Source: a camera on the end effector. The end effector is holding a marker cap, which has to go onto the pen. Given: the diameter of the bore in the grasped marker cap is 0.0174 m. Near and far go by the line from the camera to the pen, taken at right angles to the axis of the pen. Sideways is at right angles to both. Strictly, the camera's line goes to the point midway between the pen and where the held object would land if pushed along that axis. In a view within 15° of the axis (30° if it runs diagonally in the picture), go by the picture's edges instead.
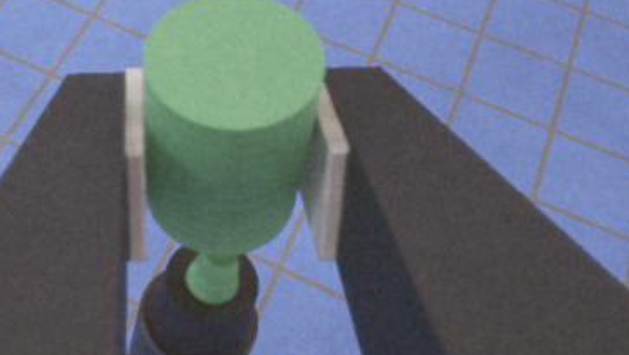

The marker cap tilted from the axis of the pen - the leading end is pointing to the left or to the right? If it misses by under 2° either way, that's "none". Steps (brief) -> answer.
Leading end at (219, 191)
20 mm back along its center line: (228, 103)
If it were straight, that would be at (248, 103)
The difference has a component of 19.0 px to the left
At about 8.35 px/mm, that's 19.0 / 8.35 = 2.3 mm
Its back end leans asin(2.3 / 20) = 7° that way, so its leading end points to the right
So: right
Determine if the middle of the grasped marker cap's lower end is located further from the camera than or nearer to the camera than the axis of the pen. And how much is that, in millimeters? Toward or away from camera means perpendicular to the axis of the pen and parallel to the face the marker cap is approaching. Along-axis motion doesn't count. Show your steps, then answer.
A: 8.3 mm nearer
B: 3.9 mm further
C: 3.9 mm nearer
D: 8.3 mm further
Leading end at (219, 191), pen at (222, 253)
Gap along the axis ≈ 9.1 mm
Pushed straight on, it lands at (208, 224)
Its miss has a component of 22.8 px further from the camera
Scale that way ≈ 5.9 px/mm
Offset = 22.8 / 5.9 = 3.9 mm
So: B
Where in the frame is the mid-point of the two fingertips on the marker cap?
(219, 117)
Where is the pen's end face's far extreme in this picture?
(226, 239)
